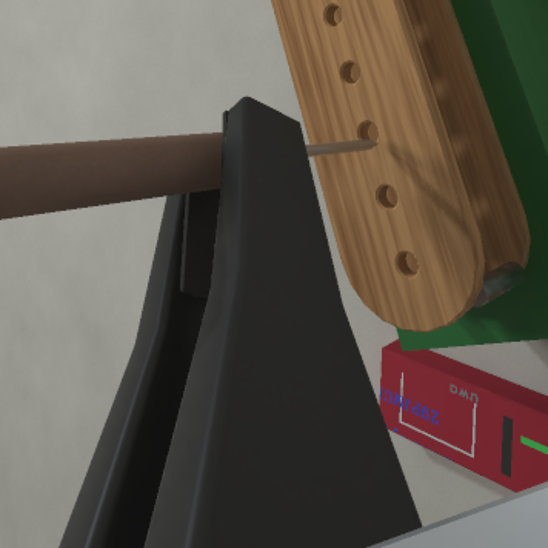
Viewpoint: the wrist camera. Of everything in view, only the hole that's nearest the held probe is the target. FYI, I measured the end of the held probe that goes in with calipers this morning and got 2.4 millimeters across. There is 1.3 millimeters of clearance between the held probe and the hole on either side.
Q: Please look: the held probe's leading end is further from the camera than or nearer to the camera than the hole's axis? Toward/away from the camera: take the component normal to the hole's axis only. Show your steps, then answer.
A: Tip at [377, 143], hole at [368, 133]
Gap along the axis ≈ 1.8 mm
Pushed straight in, it lands at [381, 142]
Its miss has a component of 12.0 px nearer to the camera
Scale that way ≈ 3.76 px/mm
Offset = 12.0 / 3.76 = 3.2 mm
Final answer: nearer
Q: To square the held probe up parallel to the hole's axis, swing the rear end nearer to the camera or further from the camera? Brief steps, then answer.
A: Tip at [377, 143]
50 mm back along its center line: [212, 160]
If it were straight, that would be at [220, 169]
The difference has a component of 7.2 px further from the camera
At about 4.08 px/mm, that's 7.2 / 4.08 = 1.8 mm
Its rear end leans asin(1.8 / 50) = 2° that way, so its tip points nearer to the camera
Final answer: nearer
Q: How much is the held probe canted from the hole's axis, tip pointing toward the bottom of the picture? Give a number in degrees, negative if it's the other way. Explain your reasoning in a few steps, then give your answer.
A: Tip at [377, 143]
50 mm back along its center line: [212, 160]
If it were straight, that would be at [220, 169]
The difference has a component of 9.4 px toward the top of the picture
At about 5.93 px/mm, that's 9.4 / 5.93 = 1.6 mm
Its rear end leans asin(1.6 / 50) = 2° that way, so its tip points toward the bottom of the picture
Final answer: 2
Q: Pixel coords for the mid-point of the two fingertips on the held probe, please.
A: [235, 140]
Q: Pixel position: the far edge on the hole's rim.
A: [359, 135]
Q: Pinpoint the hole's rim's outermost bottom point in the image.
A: [370, 144]
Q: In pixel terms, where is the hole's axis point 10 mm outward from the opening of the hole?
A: [342, 137]
